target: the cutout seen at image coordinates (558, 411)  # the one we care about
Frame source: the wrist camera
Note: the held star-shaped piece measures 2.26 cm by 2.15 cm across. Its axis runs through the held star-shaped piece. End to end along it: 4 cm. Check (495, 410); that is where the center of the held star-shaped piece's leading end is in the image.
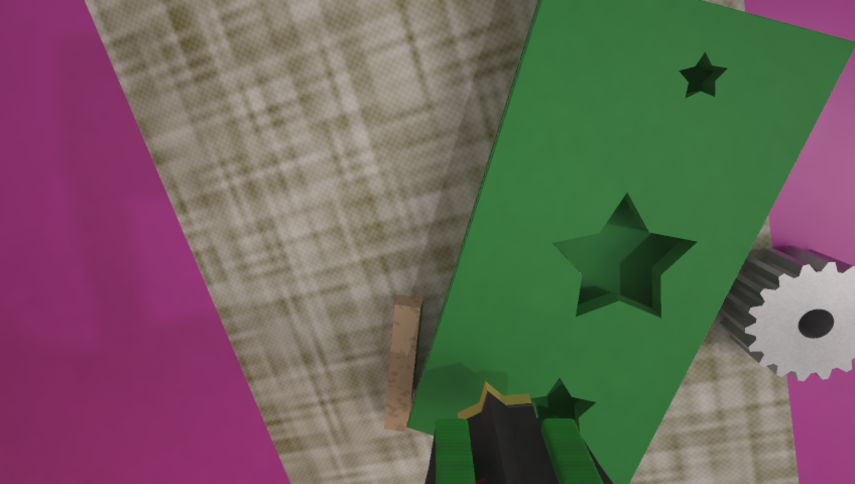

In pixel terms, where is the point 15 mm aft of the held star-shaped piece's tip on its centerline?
(503, 445)
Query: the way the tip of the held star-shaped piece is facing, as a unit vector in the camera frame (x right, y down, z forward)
[0.00, -0.30, 0.95]
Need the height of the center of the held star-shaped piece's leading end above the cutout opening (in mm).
11.4
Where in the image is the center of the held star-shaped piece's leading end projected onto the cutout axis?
(564, 434)
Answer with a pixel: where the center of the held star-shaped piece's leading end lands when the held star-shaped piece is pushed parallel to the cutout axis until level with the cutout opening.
(494, 389)
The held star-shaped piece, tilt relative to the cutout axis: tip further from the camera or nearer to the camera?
nearer
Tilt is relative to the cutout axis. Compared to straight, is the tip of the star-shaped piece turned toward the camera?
Yes
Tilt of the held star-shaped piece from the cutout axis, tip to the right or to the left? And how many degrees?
6 degrees left
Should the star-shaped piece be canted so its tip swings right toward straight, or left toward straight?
Right
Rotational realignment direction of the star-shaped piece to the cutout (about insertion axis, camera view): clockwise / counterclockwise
clockwise
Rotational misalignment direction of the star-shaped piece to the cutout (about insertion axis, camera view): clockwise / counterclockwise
counterclockwise
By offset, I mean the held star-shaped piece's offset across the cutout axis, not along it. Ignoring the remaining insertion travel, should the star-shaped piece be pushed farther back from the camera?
Yes.
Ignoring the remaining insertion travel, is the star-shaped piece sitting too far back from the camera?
No.
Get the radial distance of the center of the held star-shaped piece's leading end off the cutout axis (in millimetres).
22.4
